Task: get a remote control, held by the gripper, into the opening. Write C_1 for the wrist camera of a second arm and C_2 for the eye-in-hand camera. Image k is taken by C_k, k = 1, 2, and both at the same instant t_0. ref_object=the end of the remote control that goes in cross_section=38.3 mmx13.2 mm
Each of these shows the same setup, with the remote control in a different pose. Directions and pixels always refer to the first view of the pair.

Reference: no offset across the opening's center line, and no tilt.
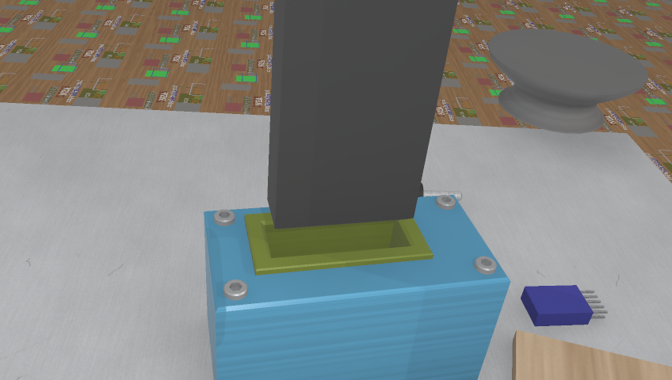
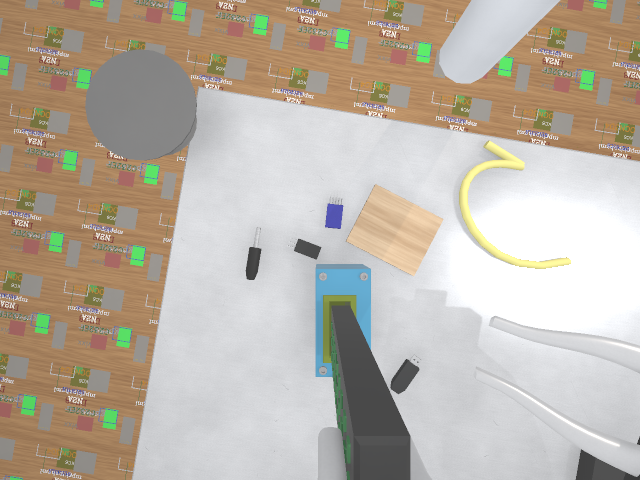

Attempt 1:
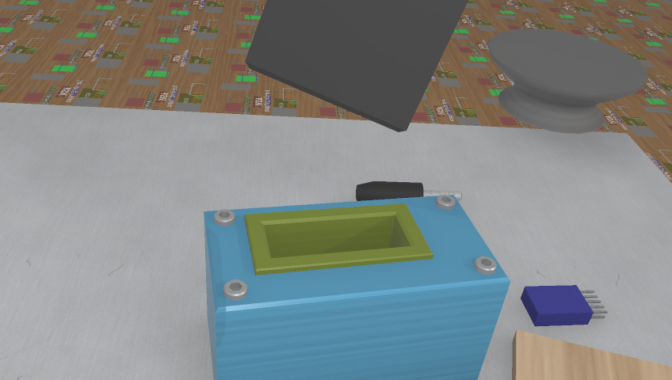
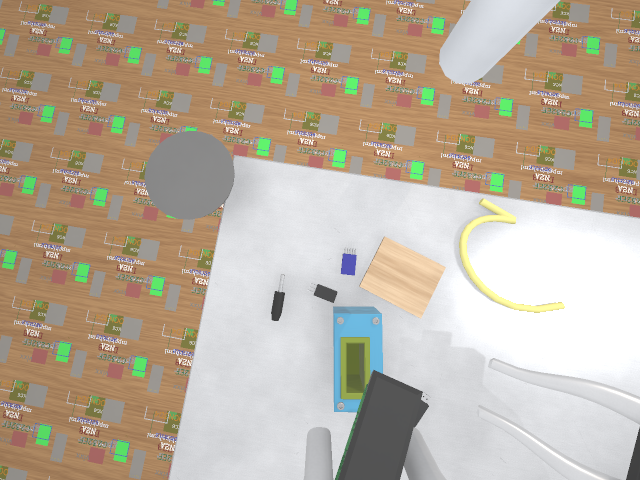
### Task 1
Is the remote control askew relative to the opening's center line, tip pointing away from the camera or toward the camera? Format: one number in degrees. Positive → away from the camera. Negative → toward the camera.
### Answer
-13.1
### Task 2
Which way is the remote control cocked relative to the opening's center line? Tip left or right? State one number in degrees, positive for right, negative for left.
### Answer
-16.7
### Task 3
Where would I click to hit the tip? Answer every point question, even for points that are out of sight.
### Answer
x=326, y=95
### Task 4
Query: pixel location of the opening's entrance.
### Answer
x=337, y=233
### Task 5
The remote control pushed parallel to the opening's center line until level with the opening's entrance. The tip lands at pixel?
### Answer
x=312, y=250

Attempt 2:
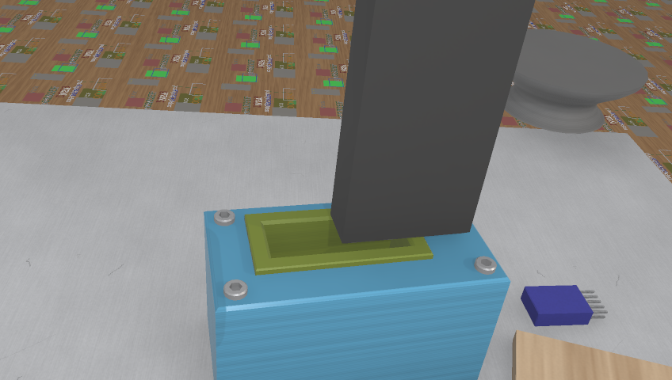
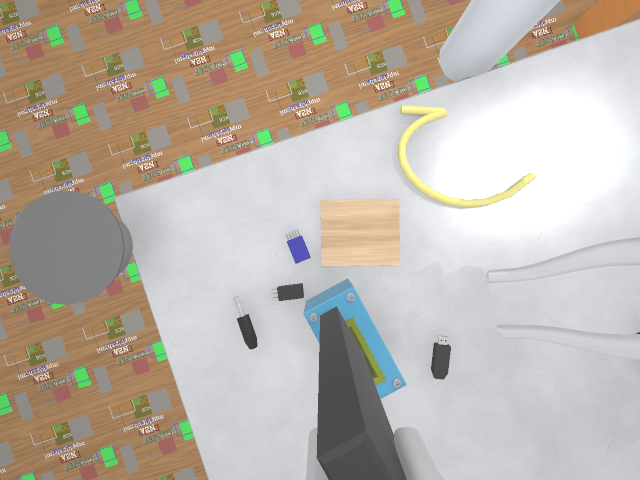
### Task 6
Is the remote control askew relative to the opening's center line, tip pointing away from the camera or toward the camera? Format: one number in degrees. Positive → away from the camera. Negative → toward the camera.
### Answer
-0.2
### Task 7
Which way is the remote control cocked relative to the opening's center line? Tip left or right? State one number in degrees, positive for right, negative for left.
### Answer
-0.5
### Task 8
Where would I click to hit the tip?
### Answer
x=399, y=226
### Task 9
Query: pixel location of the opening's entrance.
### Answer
x=337, y=233
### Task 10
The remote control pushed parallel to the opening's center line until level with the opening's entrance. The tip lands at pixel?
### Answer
x=399, y=227
